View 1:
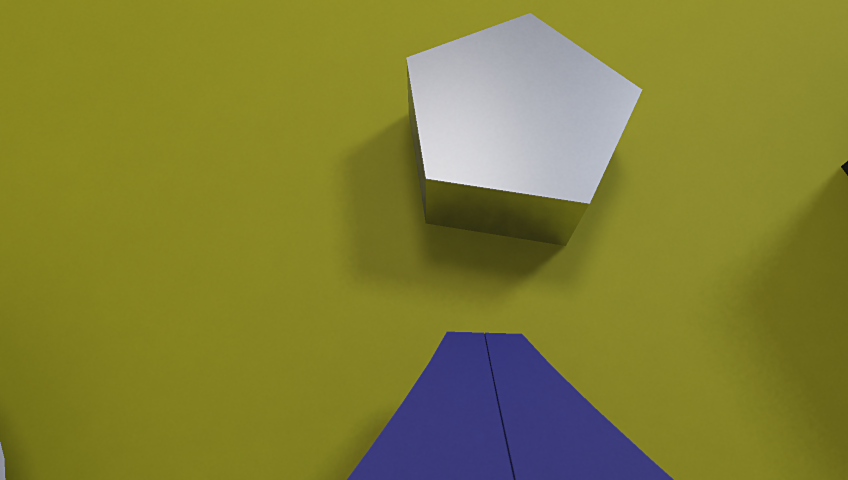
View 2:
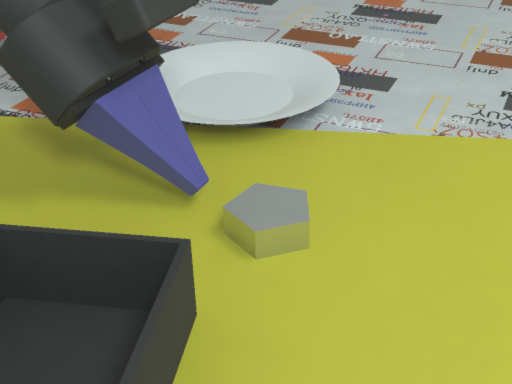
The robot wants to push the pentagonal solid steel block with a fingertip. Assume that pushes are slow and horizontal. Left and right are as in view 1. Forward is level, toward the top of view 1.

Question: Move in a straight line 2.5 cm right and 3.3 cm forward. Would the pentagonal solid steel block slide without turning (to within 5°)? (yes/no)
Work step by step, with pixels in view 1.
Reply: The push goes from (482, 351) to (592, 194).
In view 1, it goes mostly up.
The center of mass is at (511, 131). Projected to the push's height, it's at (513, 122).
The push's line passes right of the center of mass.
Pushing up, right of the center of mass, turns it counterclockwise.
Answer: no

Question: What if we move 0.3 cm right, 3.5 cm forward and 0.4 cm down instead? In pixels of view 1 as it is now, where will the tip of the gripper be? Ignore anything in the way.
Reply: (486, 195)

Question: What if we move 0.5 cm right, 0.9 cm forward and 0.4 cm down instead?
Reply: (503, 310)

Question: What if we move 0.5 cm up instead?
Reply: (485, 344)
